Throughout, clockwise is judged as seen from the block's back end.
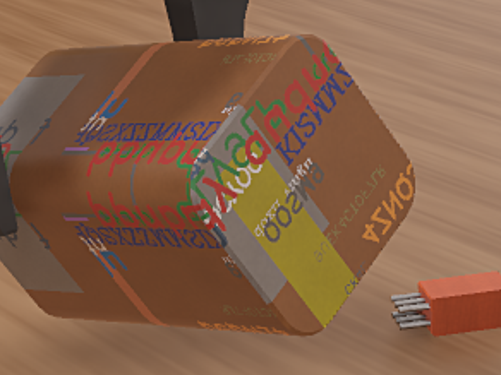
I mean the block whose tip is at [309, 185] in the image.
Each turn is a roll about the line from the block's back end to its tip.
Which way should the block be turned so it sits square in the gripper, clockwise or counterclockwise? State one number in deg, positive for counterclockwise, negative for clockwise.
+31
